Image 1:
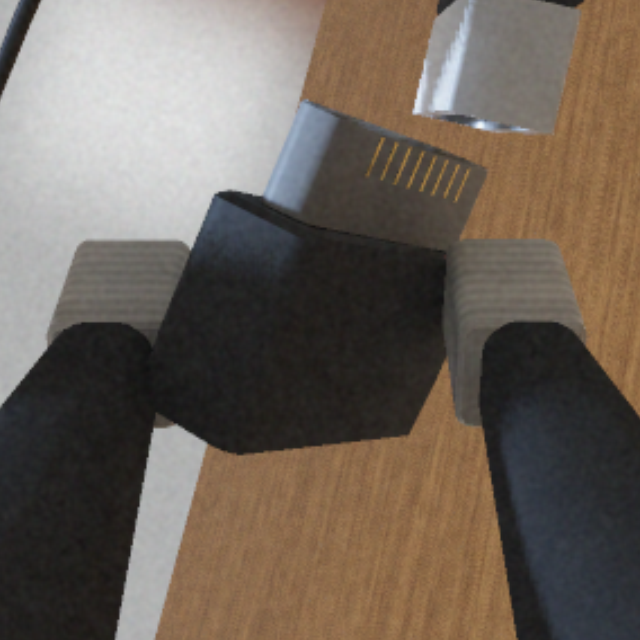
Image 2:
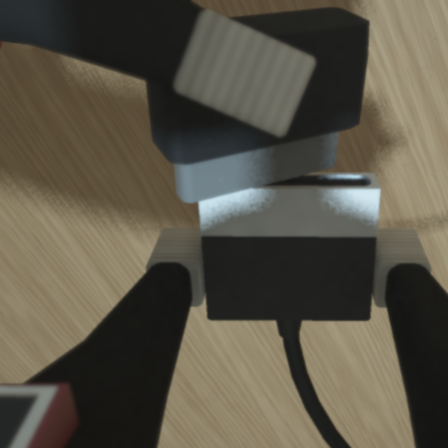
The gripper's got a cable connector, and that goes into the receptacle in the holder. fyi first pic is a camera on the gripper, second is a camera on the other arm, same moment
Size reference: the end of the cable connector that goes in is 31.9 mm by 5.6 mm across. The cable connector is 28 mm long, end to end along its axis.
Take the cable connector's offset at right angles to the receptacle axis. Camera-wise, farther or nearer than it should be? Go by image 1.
Nearer
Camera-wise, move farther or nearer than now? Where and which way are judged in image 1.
Farther
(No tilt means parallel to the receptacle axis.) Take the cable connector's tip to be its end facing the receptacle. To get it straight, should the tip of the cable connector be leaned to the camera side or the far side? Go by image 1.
Lean it 2° to the far side.
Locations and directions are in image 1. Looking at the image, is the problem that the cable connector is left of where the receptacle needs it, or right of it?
It's left of it.
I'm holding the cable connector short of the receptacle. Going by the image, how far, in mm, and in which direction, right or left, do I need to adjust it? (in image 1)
5.8 mm, right
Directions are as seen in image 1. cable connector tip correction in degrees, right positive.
-10
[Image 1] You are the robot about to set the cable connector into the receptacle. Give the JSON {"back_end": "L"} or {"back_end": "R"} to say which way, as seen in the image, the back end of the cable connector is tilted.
{"back_end": "L"}
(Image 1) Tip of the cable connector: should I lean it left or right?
Left.
